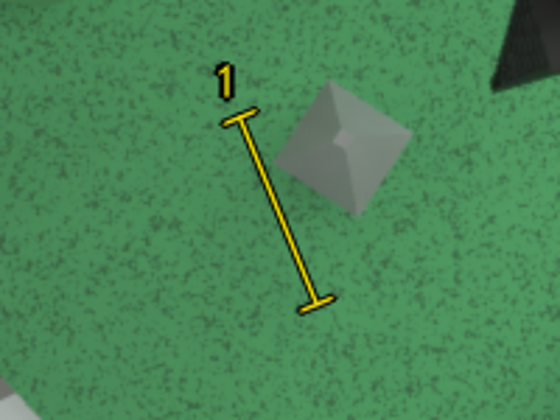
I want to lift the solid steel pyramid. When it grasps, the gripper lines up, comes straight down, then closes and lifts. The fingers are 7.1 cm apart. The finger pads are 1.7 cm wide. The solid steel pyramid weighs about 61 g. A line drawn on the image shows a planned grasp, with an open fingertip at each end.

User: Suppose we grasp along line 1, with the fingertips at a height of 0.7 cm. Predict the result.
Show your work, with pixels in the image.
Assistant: Open fingertips: (239, 117) and (316, 304)
Way in: clear.
Between the pads: nothing. They close 0.5 cm short of it.
Answer: The fingers miss it, and close on air.
